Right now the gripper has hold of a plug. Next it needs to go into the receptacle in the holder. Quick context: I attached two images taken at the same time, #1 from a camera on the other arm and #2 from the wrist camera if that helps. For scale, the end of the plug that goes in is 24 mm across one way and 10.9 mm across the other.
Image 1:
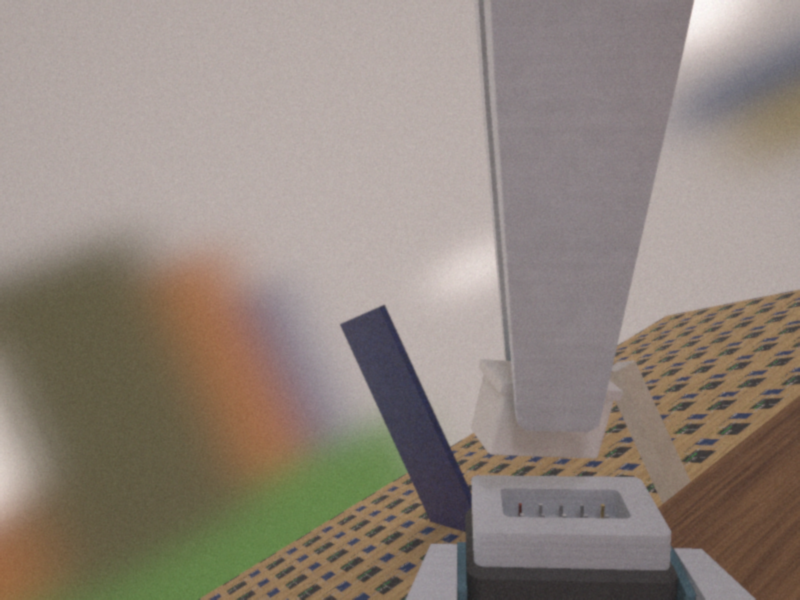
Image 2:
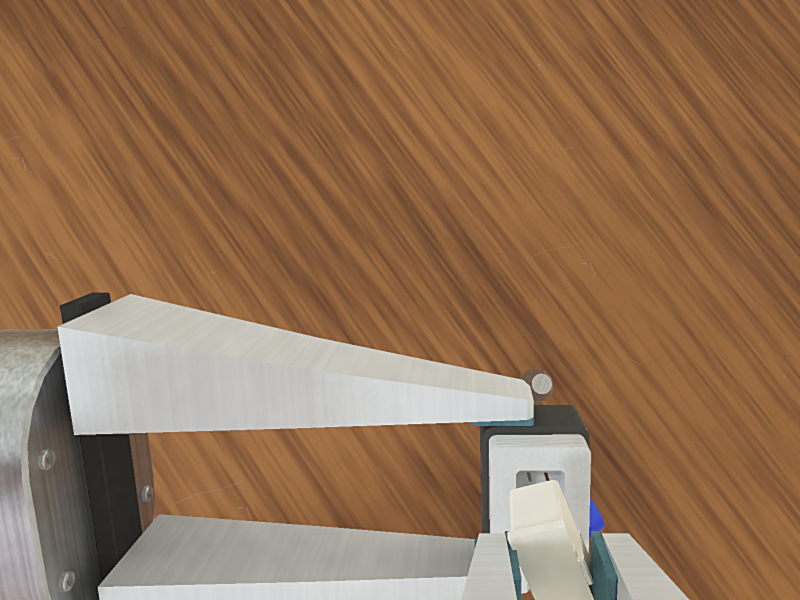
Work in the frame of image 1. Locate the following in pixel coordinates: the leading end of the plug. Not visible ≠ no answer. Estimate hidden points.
(533, 443)

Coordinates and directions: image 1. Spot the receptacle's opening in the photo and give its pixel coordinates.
(562, 502)

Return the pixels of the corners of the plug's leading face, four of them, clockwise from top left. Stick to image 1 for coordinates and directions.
(469, 427), (573, 432), (599, 459), (488, 455)

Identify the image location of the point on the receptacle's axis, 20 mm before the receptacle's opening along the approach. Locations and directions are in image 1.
(564, 409)

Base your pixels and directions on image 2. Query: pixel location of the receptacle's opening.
(540, 517)

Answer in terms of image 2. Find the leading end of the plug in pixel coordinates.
(549, 524)

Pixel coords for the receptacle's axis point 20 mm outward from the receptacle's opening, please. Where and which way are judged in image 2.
(553, 568)

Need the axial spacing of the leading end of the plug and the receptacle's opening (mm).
12.8

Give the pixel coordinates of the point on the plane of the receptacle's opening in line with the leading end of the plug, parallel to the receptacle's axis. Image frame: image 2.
(541, 494)

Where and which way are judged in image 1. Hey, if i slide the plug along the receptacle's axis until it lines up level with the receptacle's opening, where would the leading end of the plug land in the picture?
(533, 502)

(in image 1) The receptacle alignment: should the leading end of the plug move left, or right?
right

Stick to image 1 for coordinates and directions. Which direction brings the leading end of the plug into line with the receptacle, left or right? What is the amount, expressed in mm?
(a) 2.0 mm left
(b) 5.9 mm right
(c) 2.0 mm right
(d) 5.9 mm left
b

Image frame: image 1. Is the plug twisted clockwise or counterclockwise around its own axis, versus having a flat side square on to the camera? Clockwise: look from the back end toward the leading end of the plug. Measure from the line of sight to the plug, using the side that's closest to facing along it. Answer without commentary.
counterclockwise

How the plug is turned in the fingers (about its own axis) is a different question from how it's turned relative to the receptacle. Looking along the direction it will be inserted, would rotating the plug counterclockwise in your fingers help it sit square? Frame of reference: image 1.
No

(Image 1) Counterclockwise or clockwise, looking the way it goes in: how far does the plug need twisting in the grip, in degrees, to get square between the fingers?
clockwise, 20 degrees

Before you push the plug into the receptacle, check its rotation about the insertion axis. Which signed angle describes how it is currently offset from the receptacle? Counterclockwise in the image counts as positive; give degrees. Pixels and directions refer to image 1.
+19°

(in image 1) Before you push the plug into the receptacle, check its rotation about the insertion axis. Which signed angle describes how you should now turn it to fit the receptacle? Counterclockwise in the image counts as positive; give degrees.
-19°

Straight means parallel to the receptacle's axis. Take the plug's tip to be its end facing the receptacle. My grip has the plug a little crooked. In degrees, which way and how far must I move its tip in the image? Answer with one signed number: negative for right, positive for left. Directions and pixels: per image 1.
-13°

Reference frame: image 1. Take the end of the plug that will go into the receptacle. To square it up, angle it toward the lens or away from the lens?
Toward the lens

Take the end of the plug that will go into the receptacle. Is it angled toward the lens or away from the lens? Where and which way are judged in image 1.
Away from the lens
